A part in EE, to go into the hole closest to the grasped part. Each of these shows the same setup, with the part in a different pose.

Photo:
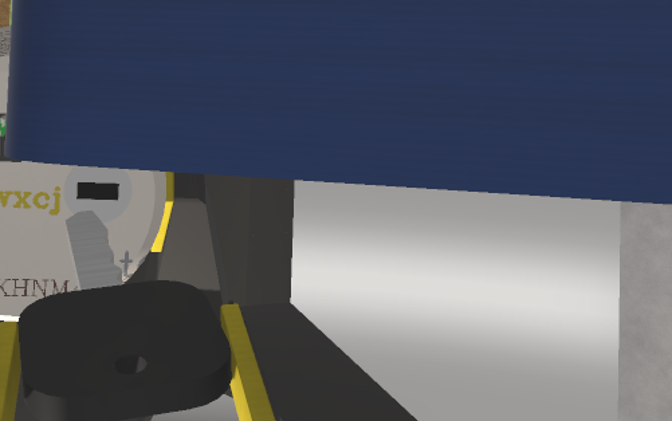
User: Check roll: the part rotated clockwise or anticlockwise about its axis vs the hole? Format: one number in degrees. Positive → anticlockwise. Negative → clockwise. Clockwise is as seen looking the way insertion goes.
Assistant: 6

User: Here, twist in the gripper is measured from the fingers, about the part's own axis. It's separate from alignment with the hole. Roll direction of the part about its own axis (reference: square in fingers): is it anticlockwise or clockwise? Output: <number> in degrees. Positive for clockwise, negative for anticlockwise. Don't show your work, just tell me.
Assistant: 0

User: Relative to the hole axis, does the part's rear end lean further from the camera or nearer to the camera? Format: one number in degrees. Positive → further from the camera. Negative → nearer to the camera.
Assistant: 0

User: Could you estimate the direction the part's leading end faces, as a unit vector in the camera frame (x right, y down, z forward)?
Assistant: [-0.21, -0.20, 0.96]

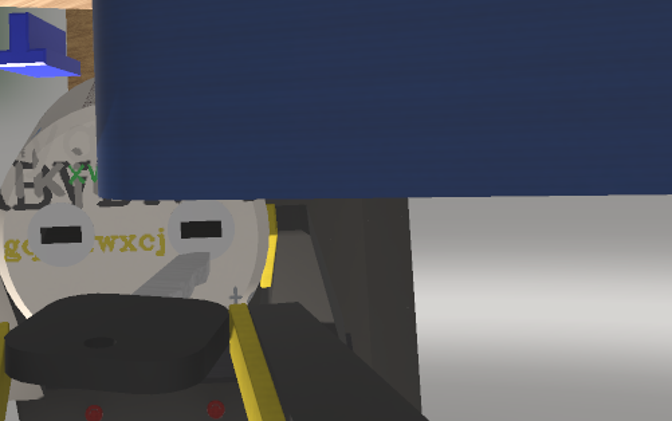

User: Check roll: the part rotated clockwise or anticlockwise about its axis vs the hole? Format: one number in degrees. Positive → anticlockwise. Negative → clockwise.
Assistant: 0

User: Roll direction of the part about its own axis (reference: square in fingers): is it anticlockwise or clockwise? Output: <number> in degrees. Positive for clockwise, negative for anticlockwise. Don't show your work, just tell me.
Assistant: 2

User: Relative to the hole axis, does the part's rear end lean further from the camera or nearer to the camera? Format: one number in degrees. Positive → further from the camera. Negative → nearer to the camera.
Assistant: -9

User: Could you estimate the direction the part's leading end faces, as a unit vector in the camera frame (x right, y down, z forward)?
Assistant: [0.28, 0.00, 0.96]

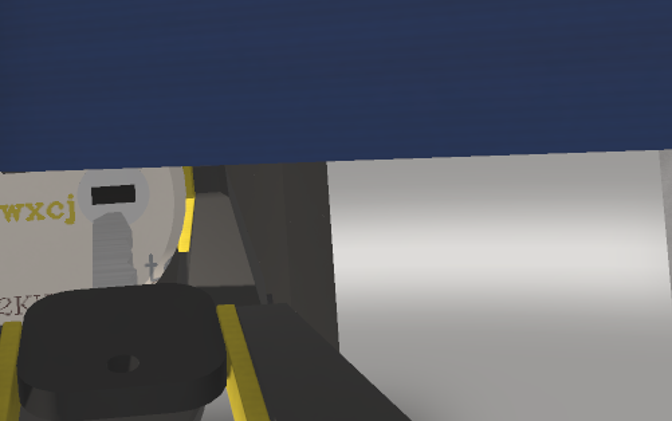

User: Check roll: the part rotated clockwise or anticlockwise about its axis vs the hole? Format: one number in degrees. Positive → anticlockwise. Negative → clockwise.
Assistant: 0

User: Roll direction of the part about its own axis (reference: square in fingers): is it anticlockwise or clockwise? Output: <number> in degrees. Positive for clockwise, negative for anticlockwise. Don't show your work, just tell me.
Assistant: 0

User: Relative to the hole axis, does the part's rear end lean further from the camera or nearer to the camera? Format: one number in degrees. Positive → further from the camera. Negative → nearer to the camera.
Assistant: 0

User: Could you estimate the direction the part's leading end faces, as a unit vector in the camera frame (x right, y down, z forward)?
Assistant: [-0.09, -0.19, 0.98]

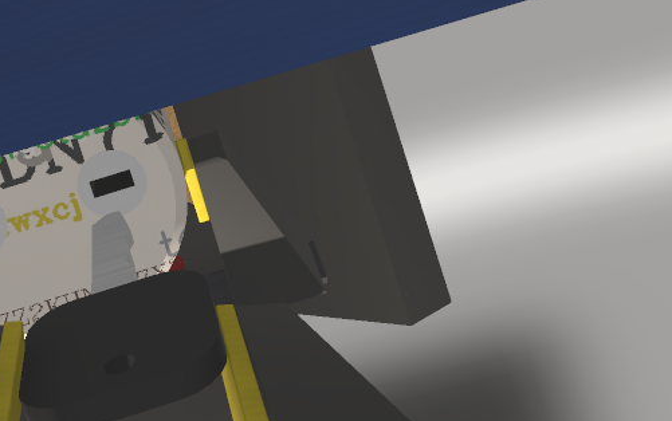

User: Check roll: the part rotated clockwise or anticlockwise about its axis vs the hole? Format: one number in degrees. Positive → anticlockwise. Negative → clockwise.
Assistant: 0

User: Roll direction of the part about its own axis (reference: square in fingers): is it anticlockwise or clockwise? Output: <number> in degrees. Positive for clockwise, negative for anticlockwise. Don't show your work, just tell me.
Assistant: -14

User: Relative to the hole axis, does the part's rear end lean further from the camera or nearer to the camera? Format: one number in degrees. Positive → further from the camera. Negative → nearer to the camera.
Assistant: 0

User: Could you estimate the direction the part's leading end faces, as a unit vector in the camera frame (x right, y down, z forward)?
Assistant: [-0.09, -0.19, 0.98]

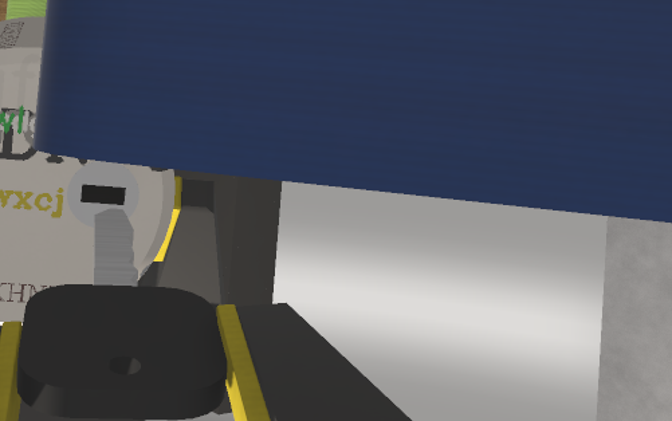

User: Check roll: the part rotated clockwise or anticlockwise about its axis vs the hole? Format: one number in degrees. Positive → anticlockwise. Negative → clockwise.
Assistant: 2

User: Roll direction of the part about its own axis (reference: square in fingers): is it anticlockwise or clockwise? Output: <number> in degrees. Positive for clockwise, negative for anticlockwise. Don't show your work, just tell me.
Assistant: 7

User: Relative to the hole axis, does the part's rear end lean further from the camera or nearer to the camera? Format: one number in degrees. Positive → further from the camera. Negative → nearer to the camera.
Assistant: 1

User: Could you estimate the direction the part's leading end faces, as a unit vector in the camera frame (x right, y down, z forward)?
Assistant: [-0.09, -0.20, 0.98]

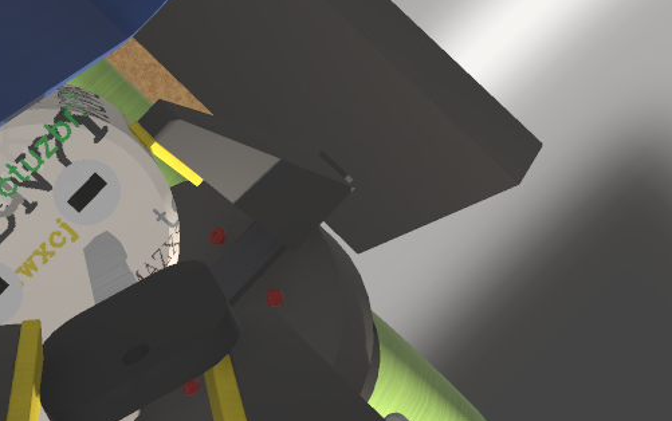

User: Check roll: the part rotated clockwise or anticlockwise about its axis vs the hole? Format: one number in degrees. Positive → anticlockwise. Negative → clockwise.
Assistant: -19

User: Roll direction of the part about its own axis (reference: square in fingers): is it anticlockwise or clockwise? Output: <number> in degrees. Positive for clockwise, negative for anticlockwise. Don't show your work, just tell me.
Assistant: -23

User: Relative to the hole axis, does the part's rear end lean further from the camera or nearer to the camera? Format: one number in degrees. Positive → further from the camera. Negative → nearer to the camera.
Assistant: -1

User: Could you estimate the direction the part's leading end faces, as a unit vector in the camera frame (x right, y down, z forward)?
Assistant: [-0.17, -0.09, 0.98]

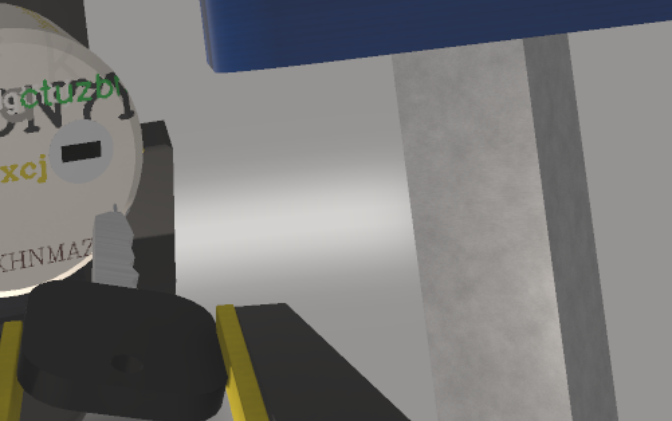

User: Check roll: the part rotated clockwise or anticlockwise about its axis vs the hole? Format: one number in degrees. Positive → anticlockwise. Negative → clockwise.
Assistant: -13

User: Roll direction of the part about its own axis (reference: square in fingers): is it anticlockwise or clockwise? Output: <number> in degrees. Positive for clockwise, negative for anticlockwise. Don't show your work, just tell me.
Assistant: 13

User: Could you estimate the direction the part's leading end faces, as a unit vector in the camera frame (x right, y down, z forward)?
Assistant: [-0.09, -0.19, 0.98]

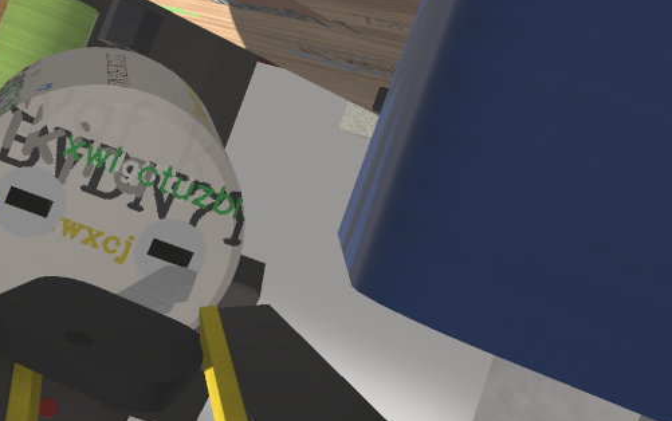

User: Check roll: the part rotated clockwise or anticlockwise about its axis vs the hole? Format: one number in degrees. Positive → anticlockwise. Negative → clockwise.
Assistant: 6

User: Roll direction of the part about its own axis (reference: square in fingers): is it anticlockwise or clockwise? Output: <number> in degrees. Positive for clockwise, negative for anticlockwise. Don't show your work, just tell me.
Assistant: 22

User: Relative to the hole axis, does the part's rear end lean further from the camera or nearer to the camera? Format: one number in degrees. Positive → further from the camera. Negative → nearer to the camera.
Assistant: -19

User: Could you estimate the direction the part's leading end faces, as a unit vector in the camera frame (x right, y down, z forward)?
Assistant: [0.29, 0.07, 0.96]
